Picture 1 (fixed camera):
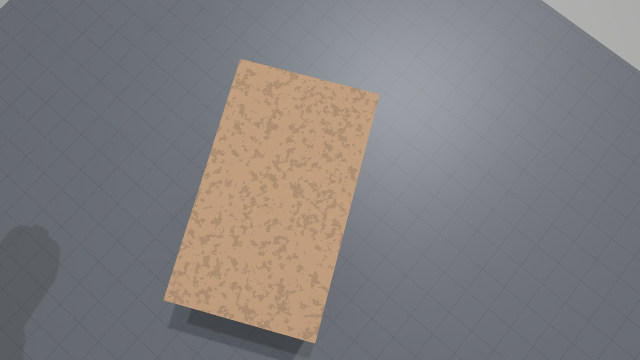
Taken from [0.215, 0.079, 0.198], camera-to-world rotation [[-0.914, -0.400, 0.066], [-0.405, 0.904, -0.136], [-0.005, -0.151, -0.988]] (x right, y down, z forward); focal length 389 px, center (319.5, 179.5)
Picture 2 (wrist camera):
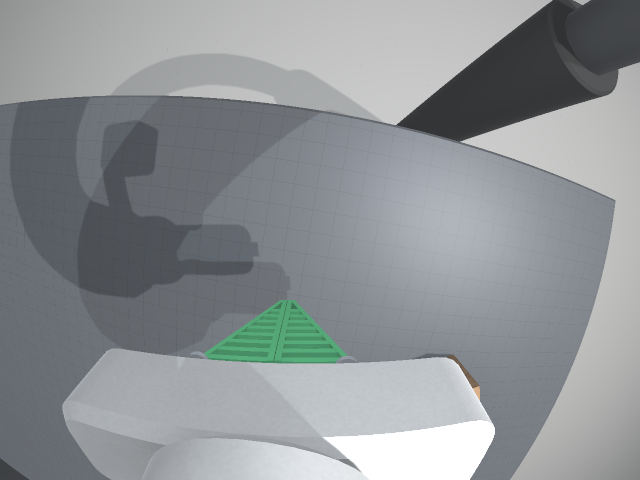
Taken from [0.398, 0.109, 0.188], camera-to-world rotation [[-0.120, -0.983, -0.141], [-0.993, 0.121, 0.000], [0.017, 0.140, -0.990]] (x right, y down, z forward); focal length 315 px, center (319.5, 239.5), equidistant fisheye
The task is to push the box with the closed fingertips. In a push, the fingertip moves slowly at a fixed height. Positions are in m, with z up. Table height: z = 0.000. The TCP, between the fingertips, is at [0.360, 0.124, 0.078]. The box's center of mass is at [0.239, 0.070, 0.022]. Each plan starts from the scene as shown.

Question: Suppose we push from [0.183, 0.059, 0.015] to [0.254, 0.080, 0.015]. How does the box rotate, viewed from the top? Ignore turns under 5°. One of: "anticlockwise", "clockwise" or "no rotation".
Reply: clockwise

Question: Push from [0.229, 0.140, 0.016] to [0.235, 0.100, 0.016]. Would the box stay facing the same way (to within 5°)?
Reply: Yes.

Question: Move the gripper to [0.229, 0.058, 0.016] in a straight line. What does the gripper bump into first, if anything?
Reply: The box

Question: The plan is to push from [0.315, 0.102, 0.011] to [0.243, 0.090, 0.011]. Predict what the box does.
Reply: It slides, and turns counterclockwise by about 20° (seen from above).

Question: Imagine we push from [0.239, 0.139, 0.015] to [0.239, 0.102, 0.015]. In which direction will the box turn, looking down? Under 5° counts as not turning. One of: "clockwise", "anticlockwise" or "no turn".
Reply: no turn

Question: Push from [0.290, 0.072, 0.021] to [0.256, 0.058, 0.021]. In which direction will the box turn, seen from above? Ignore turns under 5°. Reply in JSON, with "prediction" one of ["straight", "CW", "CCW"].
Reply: {"prediction": "CW"}

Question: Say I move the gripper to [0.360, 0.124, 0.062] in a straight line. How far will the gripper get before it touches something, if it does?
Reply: All the way

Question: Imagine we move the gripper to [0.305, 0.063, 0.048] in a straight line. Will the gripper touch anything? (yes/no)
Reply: no

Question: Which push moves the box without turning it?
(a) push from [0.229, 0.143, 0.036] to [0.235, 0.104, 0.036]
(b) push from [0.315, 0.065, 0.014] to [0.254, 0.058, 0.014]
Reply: (a)

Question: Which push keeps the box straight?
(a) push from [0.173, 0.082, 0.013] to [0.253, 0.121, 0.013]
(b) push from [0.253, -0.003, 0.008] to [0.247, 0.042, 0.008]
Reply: (b)

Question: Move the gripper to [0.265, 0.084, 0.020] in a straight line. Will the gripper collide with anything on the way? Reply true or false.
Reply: true

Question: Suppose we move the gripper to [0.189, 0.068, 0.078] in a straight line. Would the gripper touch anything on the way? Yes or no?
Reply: No

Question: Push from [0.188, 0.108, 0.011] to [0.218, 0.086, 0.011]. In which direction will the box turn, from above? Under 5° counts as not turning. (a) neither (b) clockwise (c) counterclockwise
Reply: b
